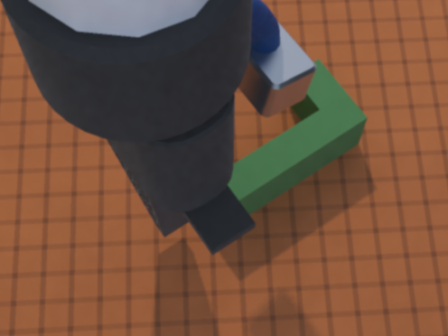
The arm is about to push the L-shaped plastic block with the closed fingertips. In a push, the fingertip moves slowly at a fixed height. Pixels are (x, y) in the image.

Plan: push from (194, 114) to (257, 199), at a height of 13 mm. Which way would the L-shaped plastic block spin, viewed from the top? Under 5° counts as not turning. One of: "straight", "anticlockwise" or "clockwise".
anticlockwise

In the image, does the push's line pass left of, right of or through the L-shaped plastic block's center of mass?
Left of it

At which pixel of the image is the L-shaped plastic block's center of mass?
(294, 146)
